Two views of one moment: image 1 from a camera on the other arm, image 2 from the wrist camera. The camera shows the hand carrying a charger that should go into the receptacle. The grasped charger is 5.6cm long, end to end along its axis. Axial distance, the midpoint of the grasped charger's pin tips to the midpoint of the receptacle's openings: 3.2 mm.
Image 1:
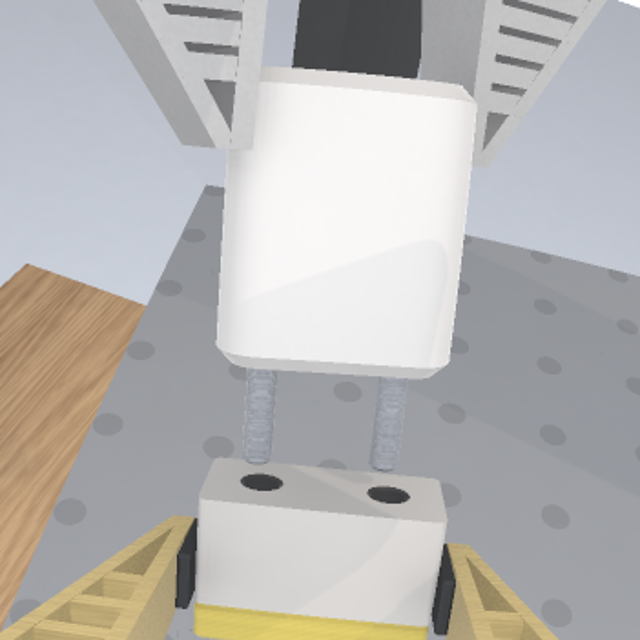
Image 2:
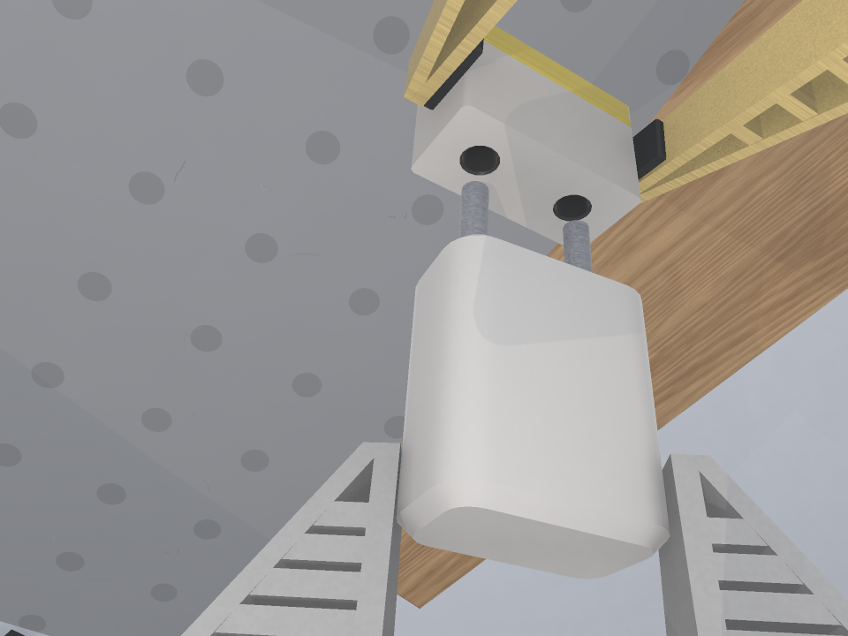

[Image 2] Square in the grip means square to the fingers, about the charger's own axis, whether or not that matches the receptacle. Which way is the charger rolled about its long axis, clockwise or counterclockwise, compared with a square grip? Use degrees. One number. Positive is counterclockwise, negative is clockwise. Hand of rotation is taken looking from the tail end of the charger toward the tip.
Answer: -26.9
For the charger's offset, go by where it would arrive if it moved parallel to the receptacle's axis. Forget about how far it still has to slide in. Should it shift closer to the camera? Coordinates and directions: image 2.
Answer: Yes
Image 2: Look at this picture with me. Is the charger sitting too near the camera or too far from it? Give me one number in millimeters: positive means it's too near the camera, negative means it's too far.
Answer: -2.0 mm
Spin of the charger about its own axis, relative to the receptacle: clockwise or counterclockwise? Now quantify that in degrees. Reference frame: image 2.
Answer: Counterclockwise, 6.8°
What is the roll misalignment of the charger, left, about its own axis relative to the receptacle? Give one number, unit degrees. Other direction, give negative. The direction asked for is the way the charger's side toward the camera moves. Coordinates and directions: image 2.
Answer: +6.8
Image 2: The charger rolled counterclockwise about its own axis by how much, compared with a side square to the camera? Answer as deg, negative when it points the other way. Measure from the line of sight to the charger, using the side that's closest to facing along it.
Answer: -31.5
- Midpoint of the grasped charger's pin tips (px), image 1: [320, 463]
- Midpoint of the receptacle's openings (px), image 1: [325, 488]
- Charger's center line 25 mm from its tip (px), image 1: [335, 299]
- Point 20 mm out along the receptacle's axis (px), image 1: [337, 359]
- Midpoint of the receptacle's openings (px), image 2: [527, 185]
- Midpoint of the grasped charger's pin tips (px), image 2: [526, 208]
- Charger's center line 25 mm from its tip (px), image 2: [528, 334]
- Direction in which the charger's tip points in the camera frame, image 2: [0.06, -0.82, 0.57]
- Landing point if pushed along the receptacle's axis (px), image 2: [526, 194]
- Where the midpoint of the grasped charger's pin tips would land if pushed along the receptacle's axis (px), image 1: [318, 483]
